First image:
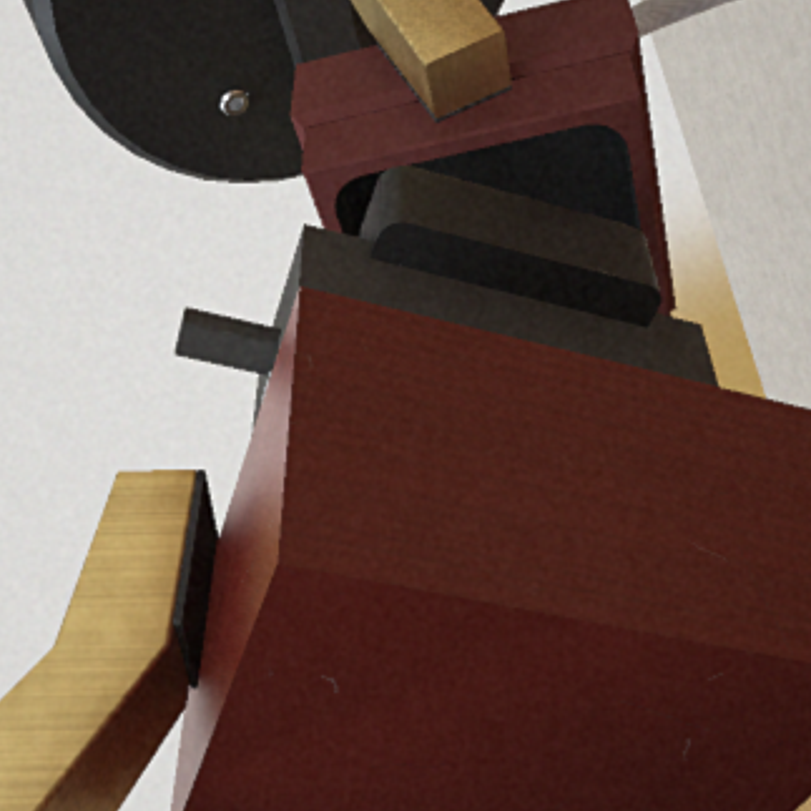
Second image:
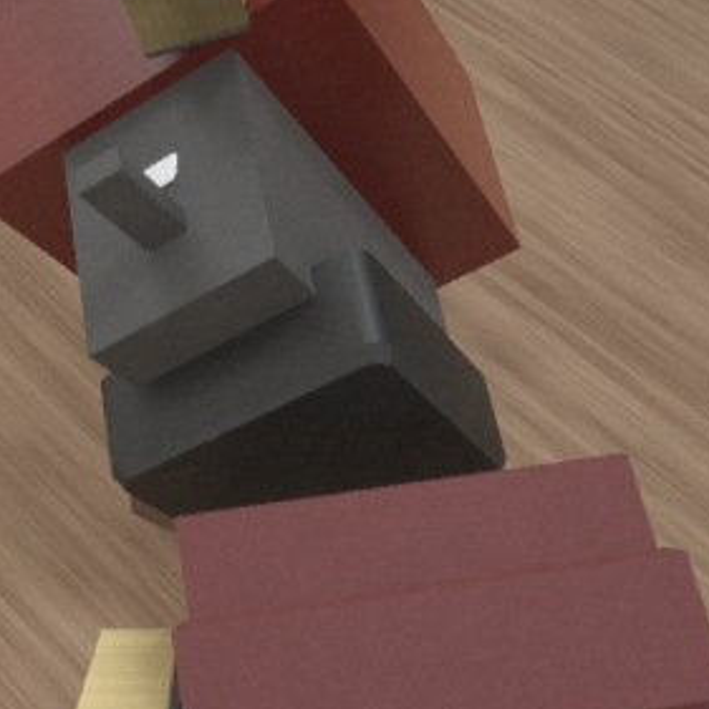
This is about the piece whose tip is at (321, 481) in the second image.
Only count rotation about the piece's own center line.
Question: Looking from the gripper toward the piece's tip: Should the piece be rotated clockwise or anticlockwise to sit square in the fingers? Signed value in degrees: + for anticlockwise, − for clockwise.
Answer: 19.2
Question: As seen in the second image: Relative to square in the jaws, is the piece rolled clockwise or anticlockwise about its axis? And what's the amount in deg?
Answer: 19.2 degrees anticlockwise
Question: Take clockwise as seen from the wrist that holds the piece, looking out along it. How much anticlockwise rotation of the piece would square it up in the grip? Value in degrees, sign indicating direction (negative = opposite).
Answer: 19.2
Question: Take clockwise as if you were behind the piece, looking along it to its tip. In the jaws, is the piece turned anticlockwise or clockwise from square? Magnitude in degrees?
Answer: 19.2 degrees clockwise
